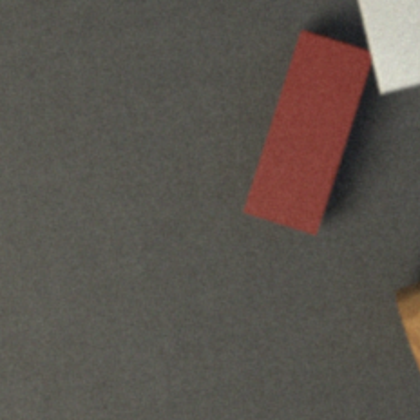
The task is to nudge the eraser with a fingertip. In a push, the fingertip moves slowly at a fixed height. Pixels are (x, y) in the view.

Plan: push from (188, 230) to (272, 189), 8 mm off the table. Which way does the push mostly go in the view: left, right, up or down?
right

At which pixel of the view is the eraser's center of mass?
(309, 130)

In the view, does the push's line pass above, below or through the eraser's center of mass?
Below it

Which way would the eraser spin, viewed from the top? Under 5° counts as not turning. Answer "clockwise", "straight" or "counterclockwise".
counterclockwise
